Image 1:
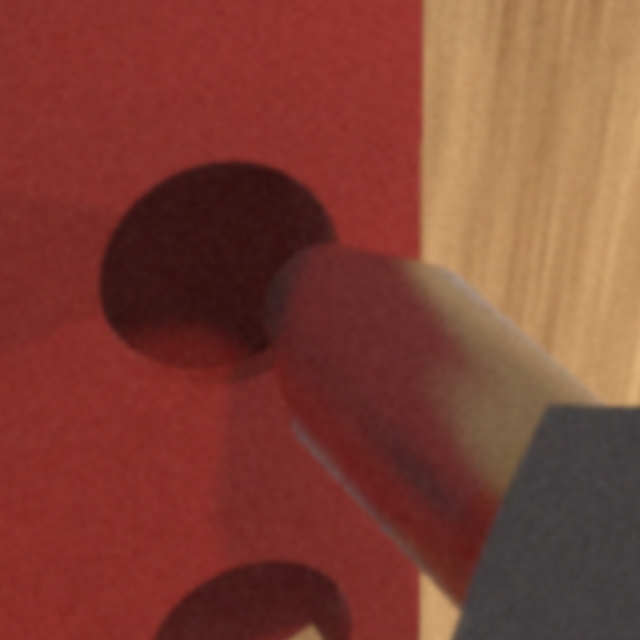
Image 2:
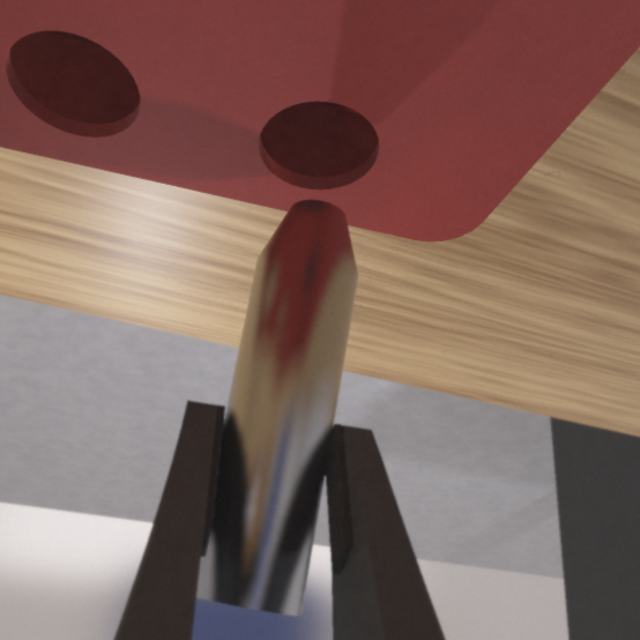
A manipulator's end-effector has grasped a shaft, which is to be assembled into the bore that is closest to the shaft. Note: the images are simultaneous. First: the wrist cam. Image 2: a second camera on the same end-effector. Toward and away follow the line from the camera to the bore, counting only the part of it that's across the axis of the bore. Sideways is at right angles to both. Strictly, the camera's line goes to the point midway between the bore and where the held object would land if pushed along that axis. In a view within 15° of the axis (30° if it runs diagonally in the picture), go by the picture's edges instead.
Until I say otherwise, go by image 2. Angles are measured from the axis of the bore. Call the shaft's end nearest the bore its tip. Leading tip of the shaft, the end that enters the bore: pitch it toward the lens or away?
Away
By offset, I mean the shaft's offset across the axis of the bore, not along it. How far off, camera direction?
7.0 mm too far from the camera.
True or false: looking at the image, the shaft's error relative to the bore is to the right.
True
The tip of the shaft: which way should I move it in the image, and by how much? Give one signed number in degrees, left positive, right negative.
7°
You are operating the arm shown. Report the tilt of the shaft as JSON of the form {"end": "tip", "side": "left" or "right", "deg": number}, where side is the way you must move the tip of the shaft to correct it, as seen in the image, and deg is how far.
{"end": "tip", "side": "left", "deg": 7}
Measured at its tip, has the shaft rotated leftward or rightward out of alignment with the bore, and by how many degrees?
Rightward, 7°
